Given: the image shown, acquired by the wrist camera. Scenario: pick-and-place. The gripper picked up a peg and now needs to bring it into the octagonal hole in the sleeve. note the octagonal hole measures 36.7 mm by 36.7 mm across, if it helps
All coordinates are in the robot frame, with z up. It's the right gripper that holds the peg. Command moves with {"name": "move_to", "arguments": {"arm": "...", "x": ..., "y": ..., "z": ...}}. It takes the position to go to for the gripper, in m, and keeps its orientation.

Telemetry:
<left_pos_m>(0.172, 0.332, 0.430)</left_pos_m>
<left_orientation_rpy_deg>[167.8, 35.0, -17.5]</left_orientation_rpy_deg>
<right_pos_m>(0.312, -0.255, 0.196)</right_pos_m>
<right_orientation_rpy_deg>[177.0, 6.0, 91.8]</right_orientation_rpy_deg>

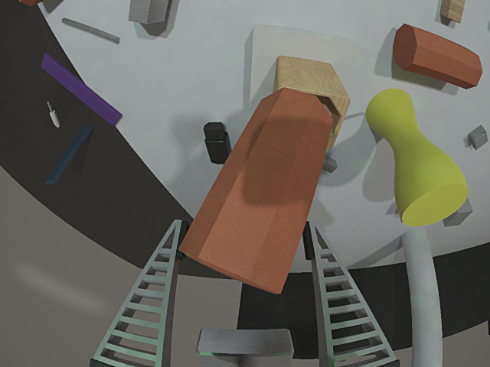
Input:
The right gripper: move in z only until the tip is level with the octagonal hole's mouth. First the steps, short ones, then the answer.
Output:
Now at (0.312, -0.255, 0.196)
Move by (0.000, 0.000, -0.016)
x: 0.312 + 0.000 = 0.312
y: -0.255 + 0.000 = -0.255
z: 0.196 - 0.016 = 0.180
Answer: {"name": "move_to", "arguments": {"arm": "right", "x": 0.312, "y": -0.255, "z": 0.180}}
